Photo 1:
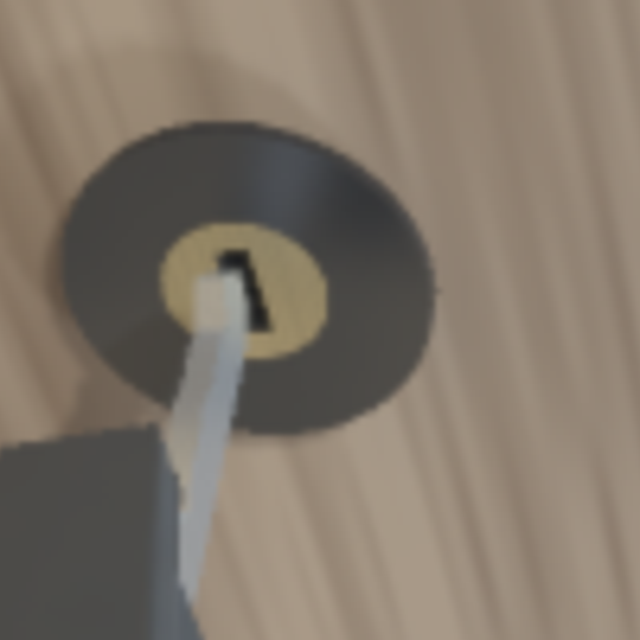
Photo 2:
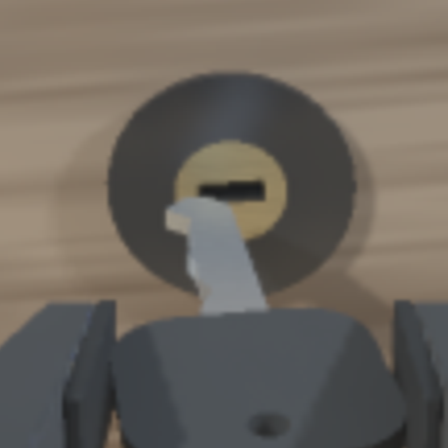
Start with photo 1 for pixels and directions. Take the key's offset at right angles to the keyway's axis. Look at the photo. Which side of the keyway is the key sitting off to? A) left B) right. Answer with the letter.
A
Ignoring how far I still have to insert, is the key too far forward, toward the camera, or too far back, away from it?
It's too far forward.
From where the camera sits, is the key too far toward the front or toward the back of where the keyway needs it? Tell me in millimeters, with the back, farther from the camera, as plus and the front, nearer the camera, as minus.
-4 mm
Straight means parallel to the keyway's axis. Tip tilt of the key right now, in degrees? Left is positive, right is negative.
+5°
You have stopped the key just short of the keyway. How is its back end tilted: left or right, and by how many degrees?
Right, 5°
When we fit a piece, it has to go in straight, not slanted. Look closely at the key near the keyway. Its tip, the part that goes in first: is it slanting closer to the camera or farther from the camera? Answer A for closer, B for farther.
A
